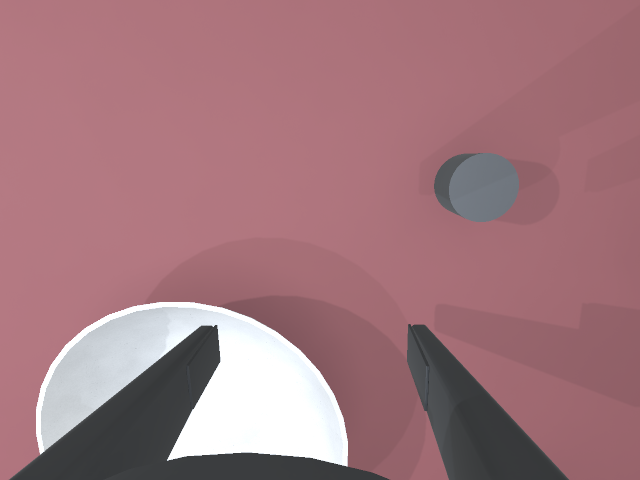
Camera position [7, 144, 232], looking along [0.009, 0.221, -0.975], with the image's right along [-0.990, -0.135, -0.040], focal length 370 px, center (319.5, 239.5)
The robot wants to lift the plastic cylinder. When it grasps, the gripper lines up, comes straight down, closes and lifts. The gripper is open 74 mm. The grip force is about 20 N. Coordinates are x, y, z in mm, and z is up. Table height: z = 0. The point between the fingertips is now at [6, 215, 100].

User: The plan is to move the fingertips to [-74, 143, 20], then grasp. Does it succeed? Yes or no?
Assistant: Yes

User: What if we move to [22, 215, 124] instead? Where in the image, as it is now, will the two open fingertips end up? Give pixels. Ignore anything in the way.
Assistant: [148, 372] and [372, 373]

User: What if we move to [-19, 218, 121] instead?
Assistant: [270, 392] and [491, 393]

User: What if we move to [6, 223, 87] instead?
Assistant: [226, 346] and [398, 345]

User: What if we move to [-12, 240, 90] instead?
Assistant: [262, 388] and [434, 389]

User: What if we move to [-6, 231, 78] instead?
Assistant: [256, 356] and [418, 356]

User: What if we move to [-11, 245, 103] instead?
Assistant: [252, 421] and [437, 423]
